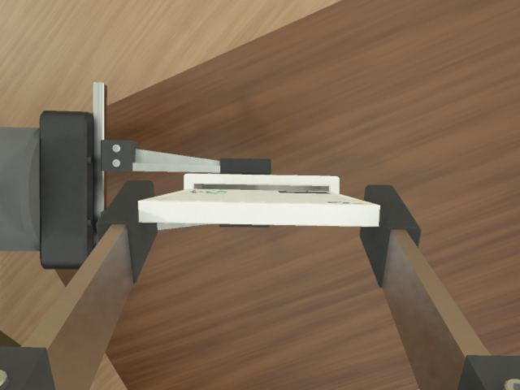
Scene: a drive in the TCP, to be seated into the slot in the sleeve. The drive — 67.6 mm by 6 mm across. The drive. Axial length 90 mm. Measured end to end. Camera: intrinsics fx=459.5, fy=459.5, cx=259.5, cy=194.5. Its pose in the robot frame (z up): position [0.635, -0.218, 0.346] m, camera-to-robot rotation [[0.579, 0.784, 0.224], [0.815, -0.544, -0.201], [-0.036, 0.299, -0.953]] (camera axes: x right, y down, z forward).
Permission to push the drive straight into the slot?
Yes. It's lined up and straight, so slide it straight in.
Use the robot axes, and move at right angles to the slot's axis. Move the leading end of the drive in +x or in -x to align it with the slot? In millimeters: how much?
1.1 mm +x
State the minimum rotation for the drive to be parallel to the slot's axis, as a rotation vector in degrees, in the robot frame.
[0, 0, 0]
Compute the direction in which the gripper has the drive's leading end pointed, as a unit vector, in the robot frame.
[0.18, -0.17, -0.97]
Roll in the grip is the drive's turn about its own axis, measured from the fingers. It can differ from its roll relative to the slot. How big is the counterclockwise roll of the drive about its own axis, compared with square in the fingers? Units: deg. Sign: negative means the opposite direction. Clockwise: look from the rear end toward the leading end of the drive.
0
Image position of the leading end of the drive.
(259, 196)
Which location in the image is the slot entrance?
(261, 194)
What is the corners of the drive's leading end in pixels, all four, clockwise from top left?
(188, 188), (330, 191), (330, 204), (188, 201)
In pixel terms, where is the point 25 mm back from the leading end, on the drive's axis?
(259, 199)
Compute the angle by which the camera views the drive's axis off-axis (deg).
3
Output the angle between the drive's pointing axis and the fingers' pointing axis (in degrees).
21
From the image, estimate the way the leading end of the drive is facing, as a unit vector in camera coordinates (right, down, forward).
[0.00, -0.05, 1.00]
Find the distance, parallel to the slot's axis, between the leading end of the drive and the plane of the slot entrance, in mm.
Hard to tell from nearly end-on: roughly 20 to 46 mm. A side view would help.
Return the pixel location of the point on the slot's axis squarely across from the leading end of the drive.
(261, 197)
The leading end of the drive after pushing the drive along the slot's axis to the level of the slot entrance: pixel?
(259, 193)
